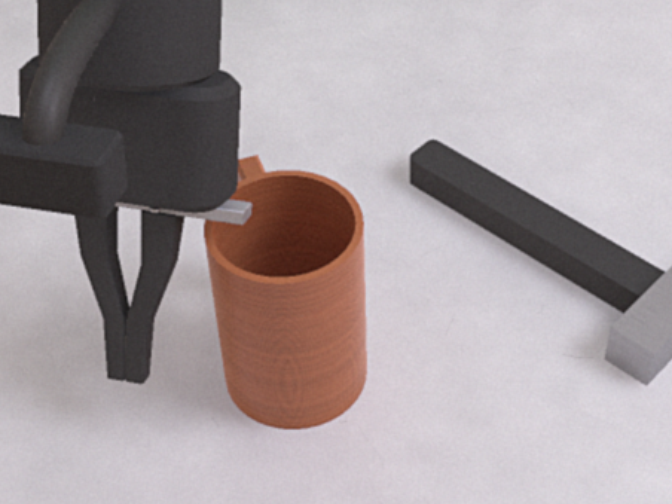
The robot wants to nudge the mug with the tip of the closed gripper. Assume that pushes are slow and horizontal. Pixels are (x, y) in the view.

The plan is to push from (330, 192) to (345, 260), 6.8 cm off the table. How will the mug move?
It slides, and turns clockwise by about 25° (seen from above).

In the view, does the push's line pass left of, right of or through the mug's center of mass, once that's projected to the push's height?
Right of it

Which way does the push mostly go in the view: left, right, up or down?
down
